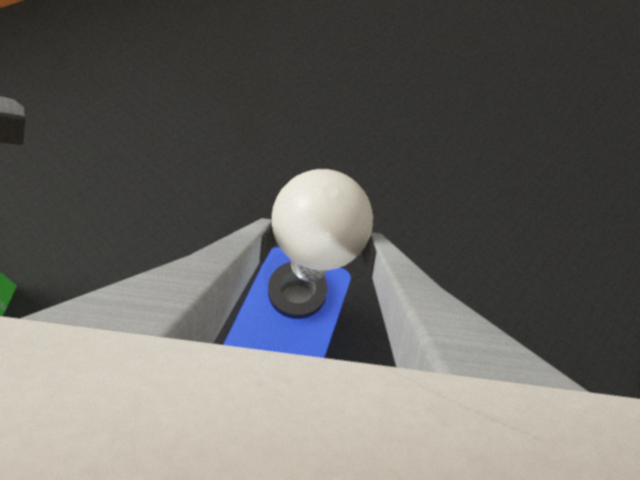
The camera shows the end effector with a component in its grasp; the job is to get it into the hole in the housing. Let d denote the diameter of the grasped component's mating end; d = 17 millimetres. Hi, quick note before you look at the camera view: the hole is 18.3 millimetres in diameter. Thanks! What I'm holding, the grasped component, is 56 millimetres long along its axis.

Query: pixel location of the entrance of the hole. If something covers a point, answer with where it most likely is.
(297, 286)

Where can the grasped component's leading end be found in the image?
(309, 264)

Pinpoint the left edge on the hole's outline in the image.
(280, 284)

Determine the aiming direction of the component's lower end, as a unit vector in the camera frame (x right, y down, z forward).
[-0.14, 0.47, 0.87]

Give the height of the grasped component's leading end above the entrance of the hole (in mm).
33

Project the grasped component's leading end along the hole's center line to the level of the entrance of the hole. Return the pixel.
(305, 296)

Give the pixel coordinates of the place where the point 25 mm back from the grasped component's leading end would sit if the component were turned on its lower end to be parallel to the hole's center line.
(314, 233)

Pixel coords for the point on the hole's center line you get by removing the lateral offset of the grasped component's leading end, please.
(301, 253)

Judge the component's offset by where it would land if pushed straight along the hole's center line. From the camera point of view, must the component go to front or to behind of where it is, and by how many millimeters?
To behind, 5 mm

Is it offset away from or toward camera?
Toward

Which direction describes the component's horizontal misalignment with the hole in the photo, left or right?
Right

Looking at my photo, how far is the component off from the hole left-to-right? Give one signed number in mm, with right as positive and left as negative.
+4 mm

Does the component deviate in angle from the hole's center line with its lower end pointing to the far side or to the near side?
Far side

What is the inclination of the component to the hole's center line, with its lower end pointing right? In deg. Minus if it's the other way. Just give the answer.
-3

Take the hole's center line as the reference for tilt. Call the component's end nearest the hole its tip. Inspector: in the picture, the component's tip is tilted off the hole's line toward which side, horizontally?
Left
